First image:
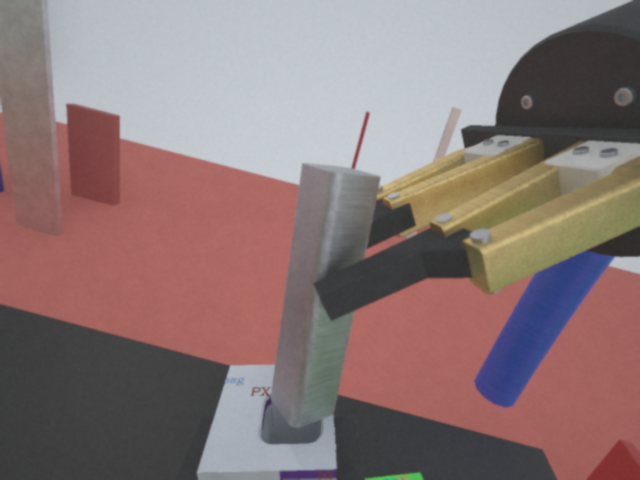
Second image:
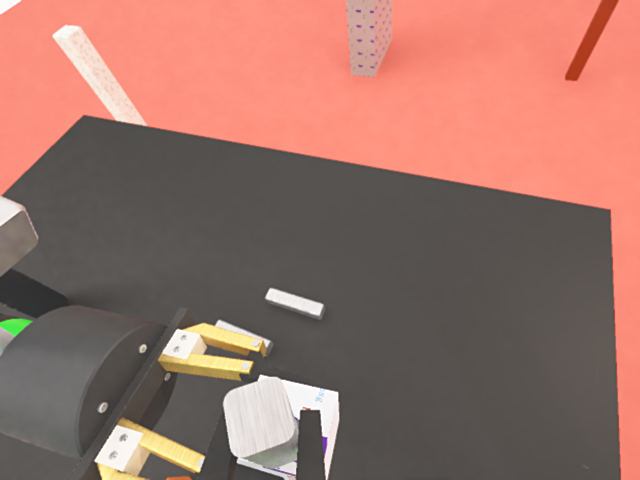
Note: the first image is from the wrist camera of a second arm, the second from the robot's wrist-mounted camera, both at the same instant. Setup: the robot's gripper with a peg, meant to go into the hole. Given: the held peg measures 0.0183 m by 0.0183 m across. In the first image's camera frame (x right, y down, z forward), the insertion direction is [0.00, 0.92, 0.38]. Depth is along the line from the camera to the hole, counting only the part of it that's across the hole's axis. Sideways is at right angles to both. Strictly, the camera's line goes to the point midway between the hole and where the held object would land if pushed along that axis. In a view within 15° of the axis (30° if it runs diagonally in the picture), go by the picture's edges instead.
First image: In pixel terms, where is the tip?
[302, 402]
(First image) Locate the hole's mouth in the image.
[291, 415]
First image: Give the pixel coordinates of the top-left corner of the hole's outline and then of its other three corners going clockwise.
[266, 393], [320, 392], [321, 441], [258, 443]
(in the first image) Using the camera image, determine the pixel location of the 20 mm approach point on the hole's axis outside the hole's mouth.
[289, 369]
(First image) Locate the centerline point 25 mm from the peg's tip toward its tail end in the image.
[312, 339]
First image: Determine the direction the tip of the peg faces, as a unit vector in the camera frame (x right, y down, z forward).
[-0.15, 0.95, 0.28]
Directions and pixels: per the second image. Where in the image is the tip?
[281, 442]
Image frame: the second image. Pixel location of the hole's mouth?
[277, 434]
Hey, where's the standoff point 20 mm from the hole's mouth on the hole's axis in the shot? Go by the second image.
[270, 419]
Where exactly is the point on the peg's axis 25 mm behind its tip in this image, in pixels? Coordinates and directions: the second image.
[276, 436]
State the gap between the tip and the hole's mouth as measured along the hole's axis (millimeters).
1.9
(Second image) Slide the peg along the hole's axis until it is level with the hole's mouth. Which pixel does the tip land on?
[281, 443]
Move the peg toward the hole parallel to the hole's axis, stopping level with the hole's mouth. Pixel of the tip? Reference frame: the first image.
[302, 406]
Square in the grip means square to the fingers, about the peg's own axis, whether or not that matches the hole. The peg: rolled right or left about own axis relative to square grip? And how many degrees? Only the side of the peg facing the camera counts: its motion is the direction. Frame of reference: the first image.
18.3° right
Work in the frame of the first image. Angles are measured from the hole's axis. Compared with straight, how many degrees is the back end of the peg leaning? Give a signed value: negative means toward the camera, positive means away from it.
+5.2°
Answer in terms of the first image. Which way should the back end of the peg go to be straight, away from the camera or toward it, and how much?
Toward the camera, 5.2 degrees.
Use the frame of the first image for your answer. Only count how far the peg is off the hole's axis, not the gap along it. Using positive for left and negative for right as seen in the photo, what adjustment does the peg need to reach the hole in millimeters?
+3.9 mm
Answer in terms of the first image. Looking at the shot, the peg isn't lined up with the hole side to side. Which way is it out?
Right
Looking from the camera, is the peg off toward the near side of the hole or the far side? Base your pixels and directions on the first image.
Far side
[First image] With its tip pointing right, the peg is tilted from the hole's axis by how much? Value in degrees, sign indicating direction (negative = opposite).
-9.5
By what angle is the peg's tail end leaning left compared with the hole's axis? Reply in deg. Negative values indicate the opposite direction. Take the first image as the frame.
-9.5
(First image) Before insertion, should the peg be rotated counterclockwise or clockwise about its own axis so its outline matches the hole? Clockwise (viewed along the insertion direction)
clockwise
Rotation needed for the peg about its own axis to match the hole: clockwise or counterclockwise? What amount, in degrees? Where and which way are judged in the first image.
31.8° clockwise
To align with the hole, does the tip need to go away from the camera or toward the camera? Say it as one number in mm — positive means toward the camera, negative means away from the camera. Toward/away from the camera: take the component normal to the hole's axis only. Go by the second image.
-5.2
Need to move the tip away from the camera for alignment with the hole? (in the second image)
yes
